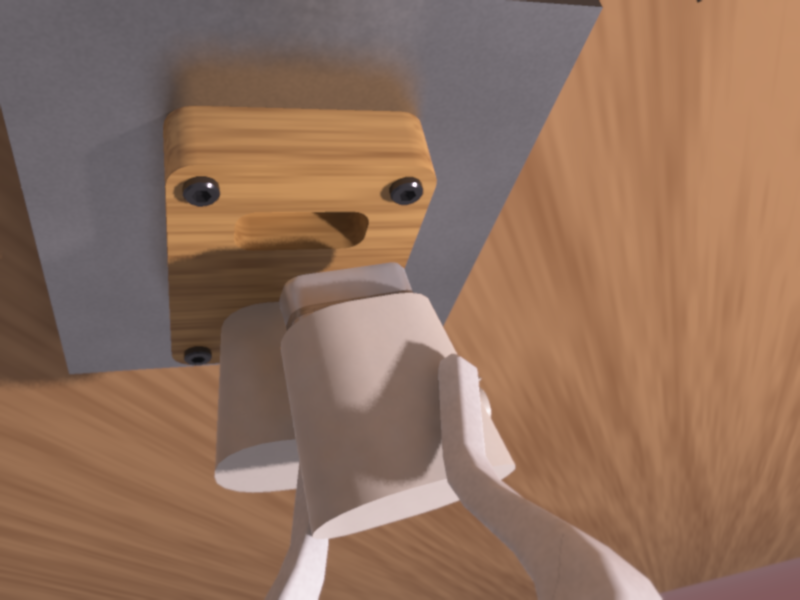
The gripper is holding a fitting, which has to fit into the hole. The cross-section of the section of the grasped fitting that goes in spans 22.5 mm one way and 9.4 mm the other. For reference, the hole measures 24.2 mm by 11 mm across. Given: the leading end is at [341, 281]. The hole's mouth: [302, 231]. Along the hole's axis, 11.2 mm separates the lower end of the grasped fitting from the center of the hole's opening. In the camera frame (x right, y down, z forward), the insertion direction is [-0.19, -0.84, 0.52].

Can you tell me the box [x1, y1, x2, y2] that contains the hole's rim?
[234, 211, 368, 250]

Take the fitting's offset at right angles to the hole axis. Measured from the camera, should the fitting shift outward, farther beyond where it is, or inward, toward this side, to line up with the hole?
Inward

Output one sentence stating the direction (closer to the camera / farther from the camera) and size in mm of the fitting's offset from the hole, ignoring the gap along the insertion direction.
The fitting is 1.3 mm farther from the camera.

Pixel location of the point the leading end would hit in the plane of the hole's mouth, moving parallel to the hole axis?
[331, 231]

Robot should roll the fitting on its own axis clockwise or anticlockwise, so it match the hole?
anticlockwise

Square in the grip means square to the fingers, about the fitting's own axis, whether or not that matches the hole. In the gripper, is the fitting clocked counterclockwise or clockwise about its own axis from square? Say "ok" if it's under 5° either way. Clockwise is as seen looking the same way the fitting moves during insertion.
counterclockwise

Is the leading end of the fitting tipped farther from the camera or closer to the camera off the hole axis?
closer

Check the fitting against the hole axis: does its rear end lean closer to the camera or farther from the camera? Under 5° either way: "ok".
farther

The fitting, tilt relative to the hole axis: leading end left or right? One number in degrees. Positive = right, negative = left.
-8

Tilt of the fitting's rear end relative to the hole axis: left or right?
right

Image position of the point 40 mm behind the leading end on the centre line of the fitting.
[415, 501]
